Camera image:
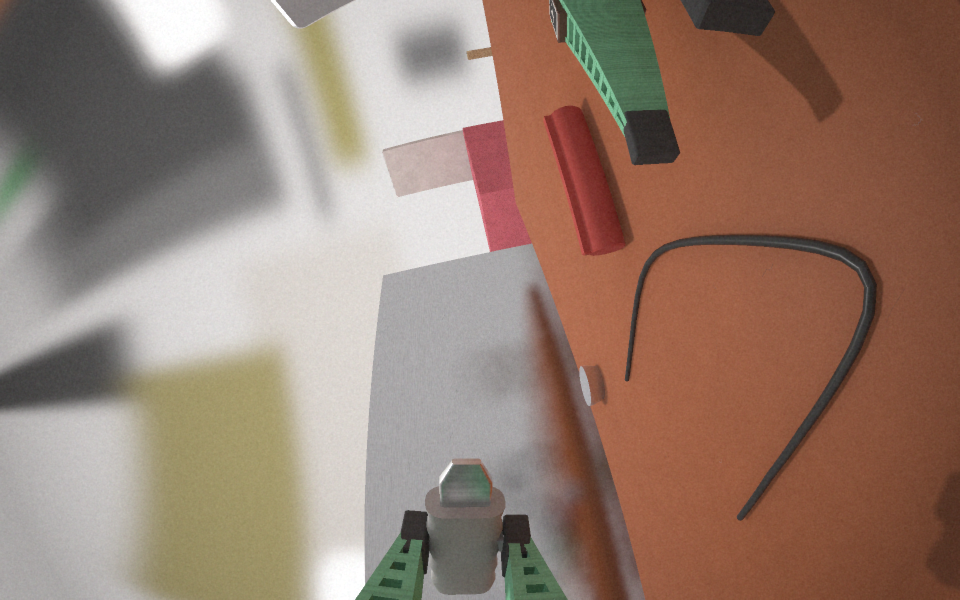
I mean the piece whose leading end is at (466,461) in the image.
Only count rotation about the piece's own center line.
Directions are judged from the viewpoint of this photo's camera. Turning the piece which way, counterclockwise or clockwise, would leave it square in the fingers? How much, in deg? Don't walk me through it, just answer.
Clockwise, 4°
